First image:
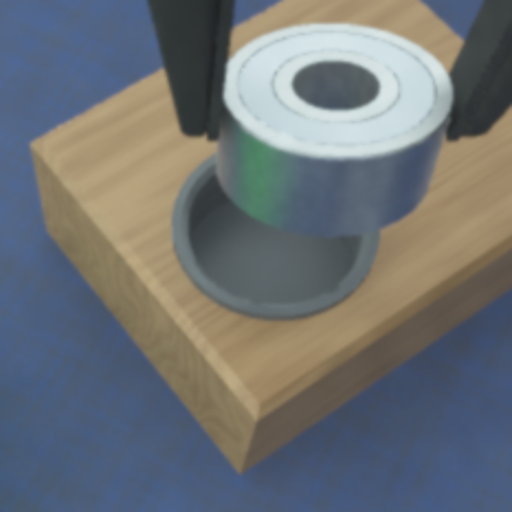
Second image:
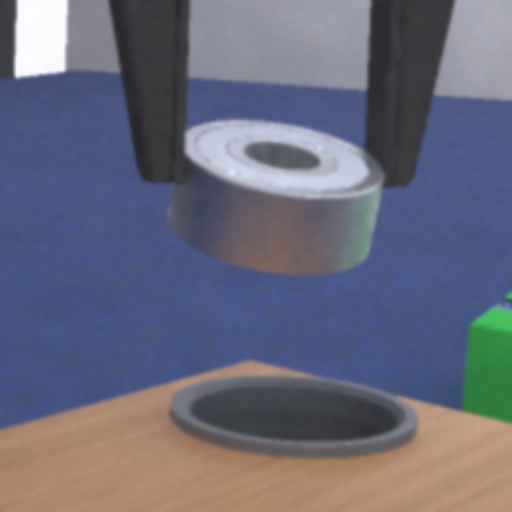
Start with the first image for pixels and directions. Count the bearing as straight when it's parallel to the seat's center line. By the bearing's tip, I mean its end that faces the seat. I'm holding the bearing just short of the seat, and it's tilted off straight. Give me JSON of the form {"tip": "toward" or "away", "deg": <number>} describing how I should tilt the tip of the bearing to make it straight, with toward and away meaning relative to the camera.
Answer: {"tip": "away", "deg": 13}
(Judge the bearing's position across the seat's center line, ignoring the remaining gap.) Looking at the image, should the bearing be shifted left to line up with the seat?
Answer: Yes
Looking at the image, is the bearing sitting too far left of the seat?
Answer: No
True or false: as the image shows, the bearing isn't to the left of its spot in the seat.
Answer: True
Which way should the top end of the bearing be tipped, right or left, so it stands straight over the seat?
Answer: It should be tipped right.
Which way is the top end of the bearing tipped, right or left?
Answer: It's tipped left.
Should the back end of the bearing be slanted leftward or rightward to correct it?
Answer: It should be slanted rightward.
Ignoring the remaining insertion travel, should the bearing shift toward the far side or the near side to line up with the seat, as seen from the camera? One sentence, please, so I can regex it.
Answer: It should shift toward the far side.
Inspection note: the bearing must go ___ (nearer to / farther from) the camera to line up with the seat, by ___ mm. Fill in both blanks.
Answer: Farther from, 7.0 mm
